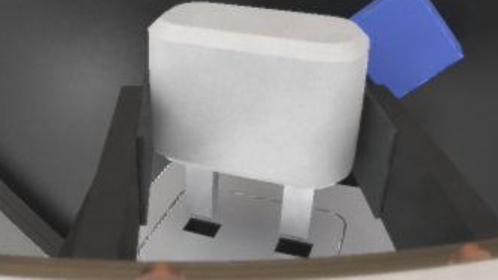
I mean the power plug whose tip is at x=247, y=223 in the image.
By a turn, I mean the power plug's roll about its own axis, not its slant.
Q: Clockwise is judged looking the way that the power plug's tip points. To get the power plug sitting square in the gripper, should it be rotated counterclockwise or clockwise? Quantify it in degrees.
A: counterclockwise, 23°
